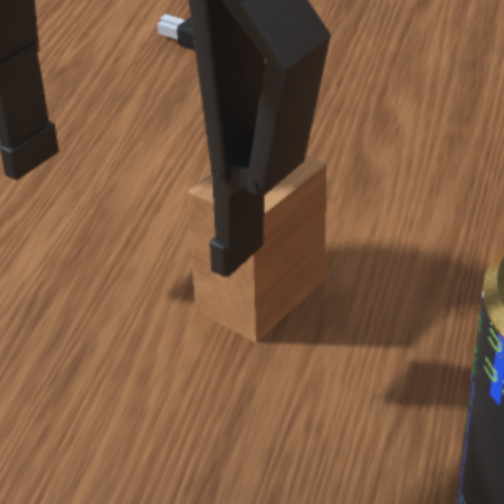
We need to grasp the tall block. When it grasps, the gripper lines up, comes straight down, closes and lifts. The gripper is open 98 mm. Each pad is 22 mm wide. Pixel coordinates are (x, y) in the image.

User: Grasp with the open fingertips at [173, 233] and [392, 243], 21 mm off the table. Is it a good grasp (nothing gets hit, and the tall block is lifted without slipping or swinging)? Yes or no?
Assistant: Yes
